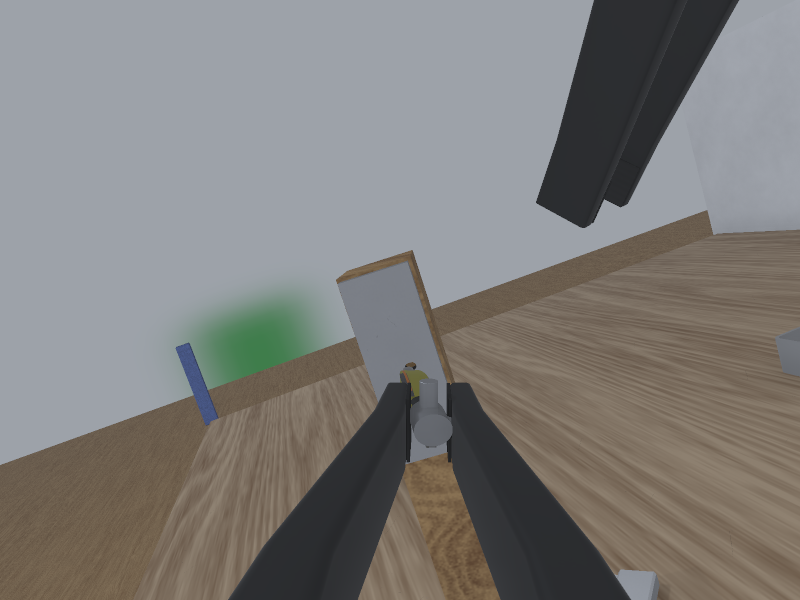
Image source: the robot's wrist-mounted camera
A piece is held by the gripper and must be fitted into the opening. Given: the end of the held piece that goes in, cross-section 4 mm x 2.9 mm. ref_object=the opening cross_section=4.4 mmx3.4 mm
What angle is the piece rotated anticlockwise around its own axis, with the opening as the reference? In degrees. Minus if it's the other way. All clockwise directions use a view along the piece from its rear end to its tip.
-17

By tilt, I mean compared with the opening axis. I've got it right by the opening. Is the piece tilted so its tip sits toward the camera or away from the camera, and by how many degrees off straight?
Tip away from the camera, 3°

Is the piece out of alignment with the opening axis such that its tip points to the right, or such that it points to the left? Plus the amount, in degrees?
left, 8 degrees

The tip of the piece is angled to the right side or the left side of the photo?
It is angled to the left side.

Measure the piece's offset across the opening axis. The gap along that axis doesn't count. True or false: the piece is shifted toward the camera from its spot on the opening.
True

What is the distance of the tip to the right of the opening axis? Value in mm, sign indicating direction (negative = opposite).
-0.8

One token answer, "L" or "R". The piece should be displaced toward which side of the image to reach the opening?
R
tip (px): (408, 370)
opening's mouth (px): (410, 366)
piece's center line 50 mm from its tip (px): (426, 414)
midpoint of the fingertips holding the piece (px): (428, 412)
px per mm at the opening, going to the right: 2.6
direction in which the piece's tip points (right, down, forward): [-0.10, -0.12, 0.99]
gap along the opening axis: 11.1 mm
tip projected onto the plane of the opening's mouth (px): (409, 362)
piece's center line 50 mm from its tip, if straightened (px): (401, 420)
